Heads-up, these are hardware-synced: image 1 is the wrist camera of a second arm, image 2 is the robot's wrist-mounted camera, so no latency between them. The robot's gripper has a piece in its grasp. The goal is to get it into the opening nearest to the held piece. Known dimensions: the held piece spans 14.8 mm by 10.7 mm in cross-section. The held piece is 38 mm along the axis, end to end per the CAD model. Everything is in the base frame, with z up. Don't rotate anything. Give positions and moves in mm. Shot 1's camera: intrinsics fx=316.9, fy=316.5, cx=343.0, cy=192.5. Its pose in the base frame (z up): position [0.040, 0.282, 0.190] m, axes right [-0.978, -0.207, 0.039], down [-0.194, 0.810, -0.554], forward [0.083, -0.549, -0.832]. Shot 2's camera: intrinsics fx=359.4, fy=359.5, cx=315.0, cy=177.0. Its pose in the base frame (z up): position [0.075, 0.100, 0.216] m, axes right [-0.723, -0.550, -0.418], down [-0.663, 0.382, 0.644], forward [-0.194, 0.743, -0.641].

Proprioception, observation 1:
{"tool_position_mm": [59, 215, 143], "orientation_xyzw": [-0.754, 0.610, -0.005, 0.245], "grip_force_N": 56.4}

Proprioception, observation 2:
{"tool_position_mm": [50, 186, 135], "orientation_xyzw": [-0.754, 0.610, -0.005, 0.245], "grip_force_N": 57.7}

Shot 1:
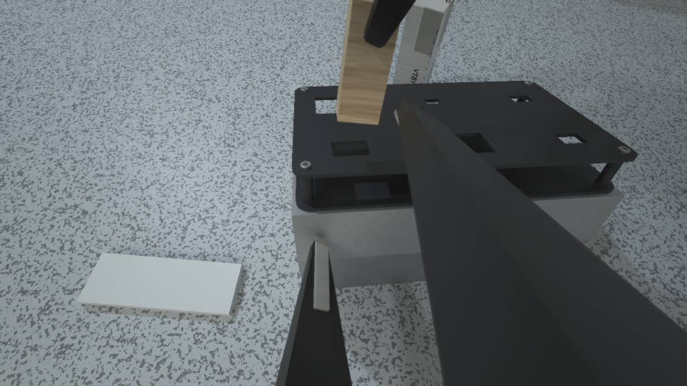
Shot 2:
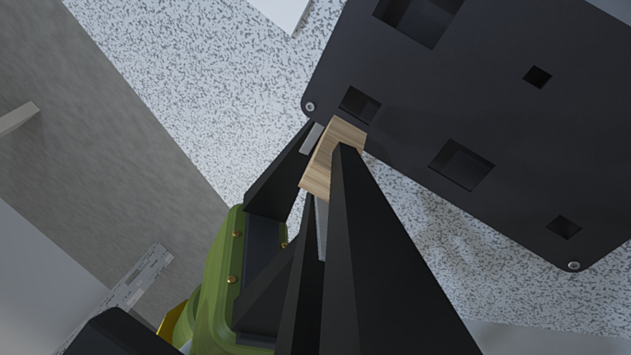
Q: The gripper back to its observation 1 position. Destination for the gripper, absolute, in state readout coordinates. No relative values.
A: [59, 215, 143]

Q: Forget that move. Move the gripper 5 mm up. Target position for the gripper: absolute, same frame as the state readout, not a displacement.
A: [50, 186, 140]
